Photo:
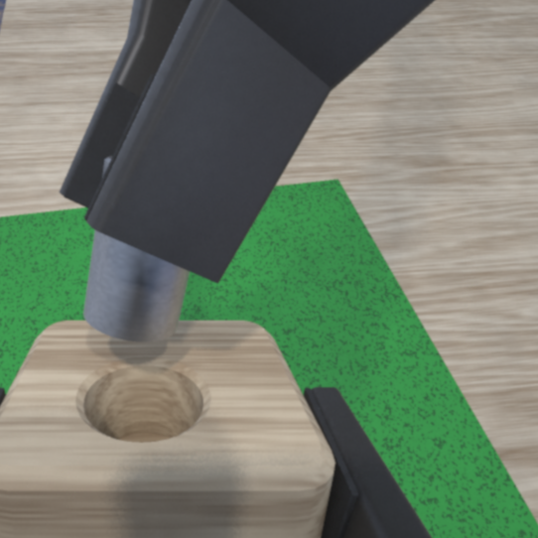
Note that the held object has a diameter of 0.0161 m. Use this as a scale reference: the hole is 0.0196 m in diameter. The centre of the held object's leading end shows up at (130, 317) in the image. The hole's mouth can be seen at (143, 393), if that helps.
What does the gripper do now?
Tilt the held object's back end 11° to the left, pivoting on its tip. Move the held object 1.9 mm to the right and 7.3 mm toward the viewer. Then guide it straight in.
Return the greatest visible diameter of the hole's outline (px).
121
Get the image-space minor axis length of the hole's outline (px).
76
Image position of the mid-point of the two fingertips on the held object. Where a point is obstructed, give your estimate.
(130, 232)
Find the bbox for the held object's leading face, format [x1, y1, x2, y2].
[83, 297, 177, 341]
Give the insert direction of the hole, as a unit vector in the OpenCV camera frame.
[0.00, 0.93, 0.36]
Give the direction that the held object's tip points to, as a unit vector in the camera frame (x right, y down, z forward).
[-0.18, 0.93, 0.33]
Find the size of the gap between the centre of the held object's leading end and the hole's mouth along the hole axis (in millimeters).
10.2
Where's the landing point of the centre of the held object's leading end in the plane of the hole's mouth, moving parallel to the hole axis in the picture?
(132, 368)
